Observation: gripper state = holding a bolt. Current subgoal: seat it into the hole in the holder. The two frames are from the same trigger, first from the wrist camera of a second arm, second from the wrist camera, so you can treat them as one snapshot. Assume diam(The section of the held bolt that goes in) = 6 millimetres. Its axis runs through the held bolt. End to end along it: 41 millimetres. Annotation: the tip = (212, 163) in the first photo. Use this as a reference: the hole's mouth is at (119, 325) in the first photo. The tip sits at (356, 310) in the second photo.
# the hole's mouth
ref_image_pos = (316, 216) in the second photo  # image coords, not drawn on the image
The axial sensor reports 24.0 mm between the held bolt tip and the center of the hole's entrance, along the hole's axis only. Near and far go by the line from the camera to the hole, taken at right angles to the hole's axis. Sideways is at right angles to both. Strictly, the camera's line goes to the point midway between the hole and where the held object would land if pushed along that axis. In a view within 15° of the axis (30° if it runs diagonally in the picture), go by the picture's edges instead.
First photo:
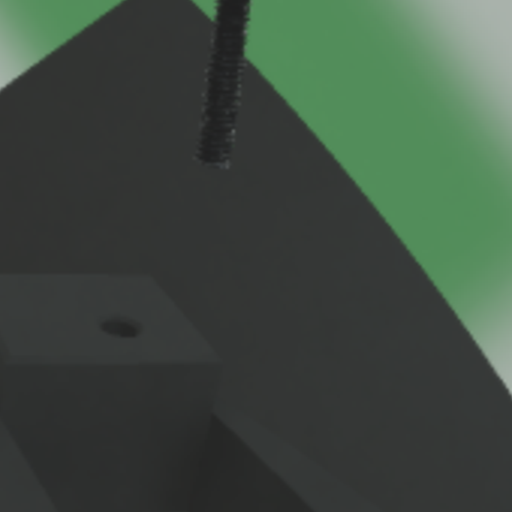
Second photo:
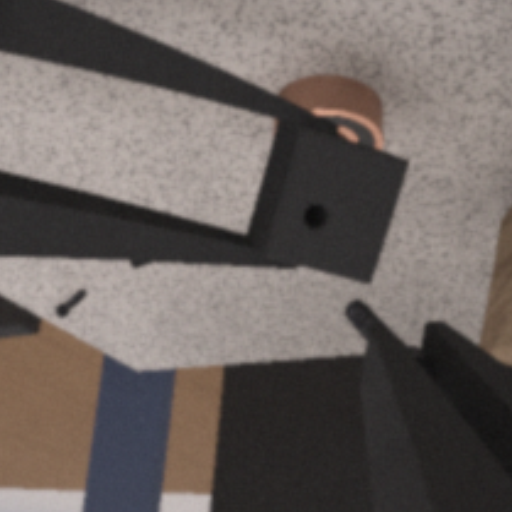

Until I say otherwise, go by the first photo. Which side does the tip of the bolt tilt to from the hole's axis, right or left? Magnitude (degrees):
0°

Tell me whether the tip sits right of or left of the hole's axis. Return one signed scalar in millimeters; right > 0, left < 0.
10.2

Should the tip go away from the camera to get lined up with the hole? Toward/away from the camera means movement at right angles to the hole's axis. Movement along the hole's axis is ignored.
No

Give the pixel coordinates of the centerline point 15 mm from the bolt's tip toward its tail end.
(225, 70)

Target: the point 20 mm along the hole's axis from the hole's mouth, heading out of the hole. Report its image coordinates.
(139, 202)

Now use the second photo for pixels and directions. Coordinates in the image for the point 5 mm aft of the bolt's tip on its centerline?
(362, 317)

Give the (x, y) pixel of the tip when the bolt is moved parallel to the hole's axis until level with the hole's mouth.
(330, 283)

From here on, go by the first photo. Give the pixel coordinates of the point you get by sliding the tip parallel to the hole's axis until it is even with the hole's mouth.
(188, 301)
